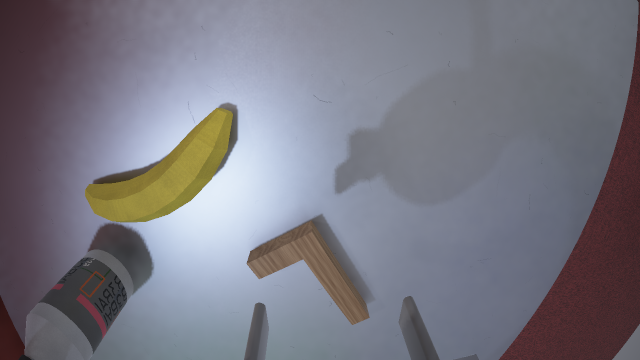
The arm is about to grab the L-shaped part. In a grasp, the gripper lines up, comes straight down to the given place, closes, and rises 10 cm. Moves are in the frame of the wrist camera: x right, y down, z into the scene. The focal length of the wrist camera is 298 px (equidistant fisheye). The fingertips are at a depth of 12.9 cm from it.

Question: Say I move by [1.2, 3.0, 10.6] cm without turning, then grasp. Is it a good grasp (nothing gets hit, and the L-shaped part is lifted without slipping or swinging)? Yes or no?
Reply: Yes
